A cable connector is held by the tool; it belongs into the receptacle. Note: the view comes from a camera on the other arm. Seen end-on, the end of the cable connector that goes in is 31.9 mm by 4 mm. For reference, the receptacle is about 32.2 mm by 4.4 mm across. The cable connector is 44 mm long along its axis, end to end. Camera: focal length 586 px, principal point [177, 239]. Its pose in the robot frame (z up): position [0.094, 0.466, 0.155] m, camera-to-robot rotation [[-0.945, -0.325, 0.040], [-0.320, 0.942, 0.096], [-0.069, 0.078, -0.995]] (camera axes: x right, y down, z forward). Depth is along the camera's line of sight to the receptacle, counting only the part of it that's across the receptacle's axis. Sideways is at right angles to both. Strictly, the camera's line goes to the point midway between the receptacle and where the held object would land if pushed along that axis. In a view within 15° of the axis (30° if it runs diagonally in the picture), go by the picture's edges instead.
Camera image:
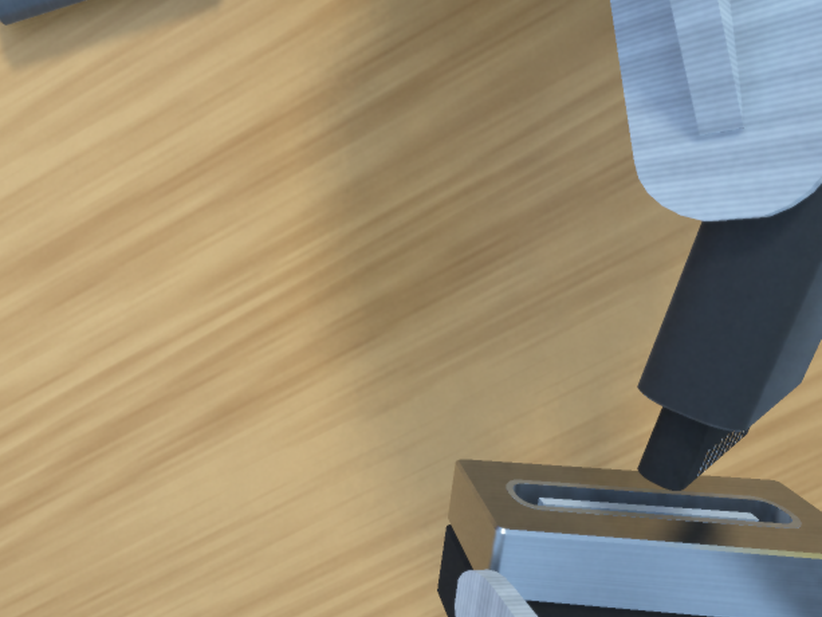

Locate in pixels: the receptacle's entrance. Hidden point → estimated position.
[647, 502]
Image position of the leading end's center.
[697, 450]
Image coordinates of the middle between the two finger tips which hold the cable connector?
[779, 223]
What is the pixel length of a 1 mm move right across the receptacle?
10.6
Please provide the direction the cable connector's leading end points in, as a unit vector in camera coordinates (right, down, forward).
[-0.16, 0.96, 0.24]
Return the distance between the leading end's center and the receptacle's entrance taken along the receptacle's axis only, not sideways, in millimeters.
8.6 mm
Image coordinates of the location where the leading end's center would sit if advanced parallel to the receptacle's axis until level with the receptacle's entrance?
[681, 511]
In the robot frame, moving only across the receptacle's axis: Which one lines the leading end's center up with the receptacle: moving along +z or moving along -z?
-z
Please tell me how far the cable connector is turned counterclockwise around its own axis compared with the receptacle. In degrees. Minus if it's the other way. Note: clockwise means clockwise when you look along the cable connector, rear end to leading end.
+41
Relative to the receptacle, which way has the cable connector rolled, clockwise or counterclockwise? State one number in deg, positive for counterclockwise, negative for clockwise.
+41
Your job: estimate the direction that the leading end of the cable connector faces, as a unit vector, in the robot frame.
[-0.15, 0.98, -0.15]
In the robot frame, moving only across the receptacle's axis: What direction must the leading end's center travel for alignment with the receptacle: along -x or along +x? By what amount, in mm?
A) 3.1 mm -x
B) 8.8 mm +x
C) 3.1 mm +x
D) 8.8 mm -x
C
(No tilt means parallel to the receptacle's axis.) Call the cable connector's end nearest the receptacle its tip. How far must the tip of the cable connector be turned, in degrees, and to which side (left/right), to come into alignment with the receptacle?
6 degrees, right
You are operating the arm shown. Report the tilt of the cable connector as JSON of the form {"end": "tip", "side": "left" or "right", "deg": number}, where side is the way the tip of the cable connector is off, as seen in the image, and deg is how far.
{"end": "tip", "side": "left", "deg": 6}
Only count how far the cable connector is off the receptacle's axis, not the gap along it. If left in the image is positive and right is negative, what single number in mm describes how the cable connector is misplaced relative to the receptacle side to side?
-3.3 mm
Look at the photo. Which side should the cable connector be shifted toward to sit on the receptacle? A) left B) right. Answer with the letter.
A
